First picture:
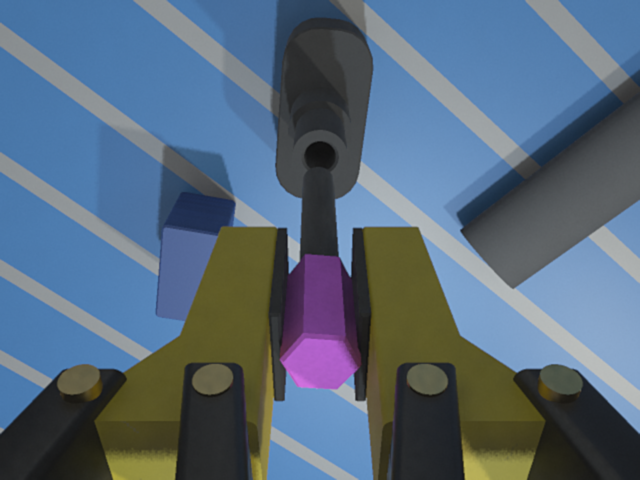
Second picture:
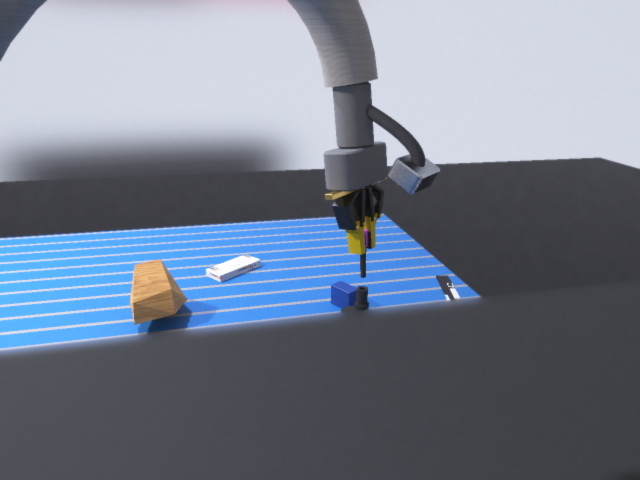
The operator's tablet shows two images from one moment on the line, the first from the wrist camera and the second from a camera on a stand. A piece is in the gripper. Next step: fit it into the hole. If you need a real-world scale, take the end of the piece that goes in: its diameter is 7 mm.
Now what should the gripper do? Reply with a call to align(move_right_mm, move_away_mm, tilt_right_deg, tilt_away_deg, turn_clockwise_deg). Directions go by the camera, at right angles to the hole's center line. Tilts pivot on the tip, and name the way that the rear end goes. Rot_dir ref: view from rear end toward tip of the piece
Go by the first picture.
align(0.4, -0.2, -1, -3, 0)
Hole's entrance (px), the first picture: [320, 157]
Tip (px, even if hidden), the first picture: [318, 180]
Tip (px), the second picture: [363, 276]
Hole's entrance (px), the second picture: [362, 288]
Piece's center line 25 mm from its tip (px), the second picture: [363, 258]
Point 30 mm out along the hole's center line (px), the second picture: [363, 266]
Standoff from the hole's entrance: 15 mm
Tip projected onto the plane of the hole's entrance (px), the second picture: [362, 288]
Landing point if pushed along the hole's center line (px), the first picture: [318, 157]
